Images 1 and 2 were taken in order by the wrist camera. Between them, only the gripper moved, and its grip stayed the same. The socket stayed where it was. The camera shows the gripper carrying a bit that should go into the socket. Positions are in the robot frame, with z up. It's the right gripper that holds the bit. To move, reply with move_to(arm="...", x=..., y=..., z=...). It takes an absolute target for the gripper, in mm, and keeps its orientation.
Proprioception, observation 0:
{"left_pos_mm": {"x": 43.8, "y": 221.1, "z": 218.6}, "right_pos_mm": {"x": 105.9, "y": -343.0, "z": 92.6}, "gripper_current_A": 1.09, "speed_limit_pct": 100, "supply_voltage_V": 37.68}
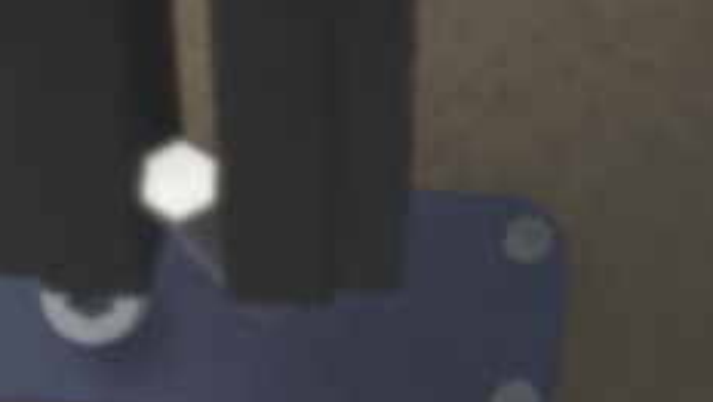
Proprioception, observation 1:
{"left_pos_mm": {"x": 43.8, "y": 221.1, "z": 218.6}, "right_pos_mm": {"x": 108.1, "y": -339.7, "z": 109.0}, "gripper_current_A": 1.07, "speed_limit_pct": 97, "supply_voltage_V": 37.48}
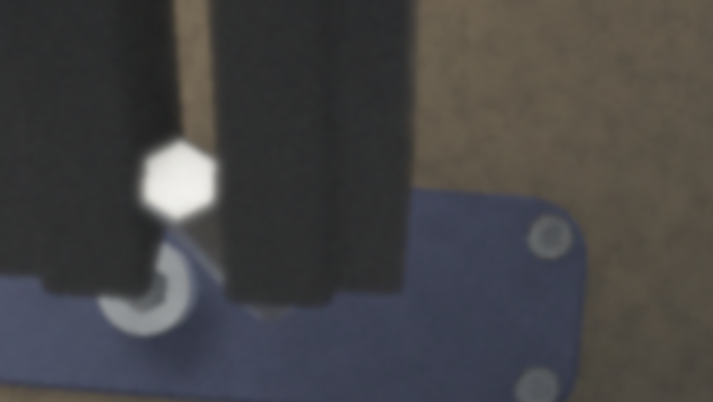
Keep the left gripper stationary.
move_to(arm="left", x=43.8, y=221.1, z=218.6)
